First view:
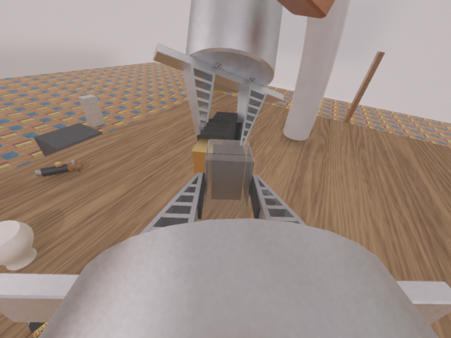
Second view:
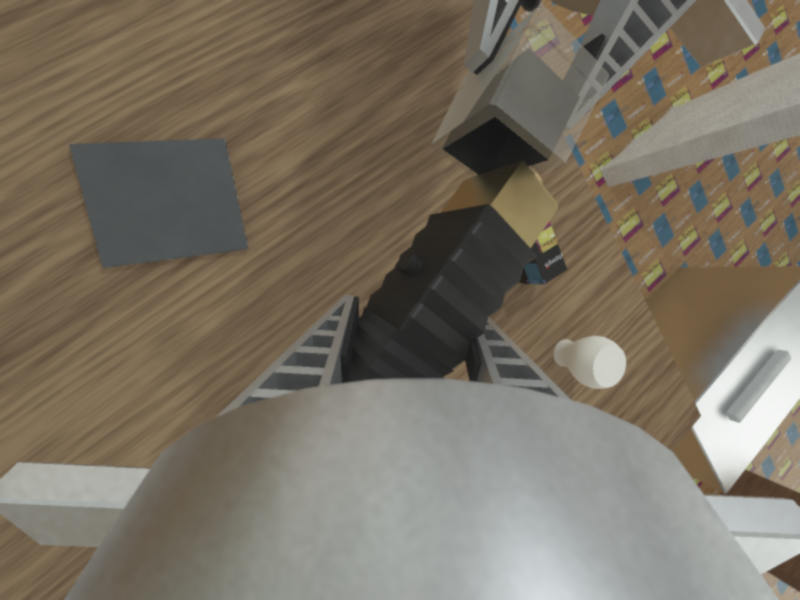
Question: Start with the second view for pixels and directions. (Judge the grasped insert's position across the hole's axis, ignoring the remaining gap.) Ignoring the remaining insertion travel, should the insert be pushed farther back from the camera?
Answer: No.
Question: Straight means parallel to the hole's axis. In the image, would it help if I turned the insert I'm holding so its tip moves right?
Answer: No
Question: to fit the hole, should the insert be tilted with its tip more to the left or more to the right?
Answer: left
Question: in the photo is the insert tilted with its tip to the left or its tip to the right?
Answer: right
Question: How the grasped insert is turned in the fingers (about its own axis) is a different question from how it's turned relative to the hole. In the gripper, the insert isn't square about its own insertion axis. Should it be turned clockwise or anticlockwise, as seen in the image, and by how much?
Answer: anticlockwise, 24°
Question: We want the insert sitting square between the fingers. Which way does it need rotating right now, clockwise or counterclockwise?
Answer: It needs rotating counterclockwise, by 24°.
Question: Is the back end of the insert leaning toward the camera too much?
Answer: Yes
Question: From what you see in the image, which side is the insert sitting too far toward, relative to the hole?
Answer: The right
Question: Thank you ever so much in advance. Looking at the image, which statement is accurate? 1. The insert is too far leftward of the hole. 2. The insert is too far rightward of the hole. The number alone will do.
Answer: 2
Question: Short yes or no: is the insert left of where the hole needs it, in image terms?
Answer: No
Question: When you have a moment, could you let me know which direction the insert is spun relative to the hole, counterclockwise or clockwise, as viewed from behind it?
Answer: Clockwise
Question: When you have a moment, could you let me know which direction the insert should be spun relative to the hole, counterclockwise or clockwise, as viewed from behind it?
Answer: Counterclockwise
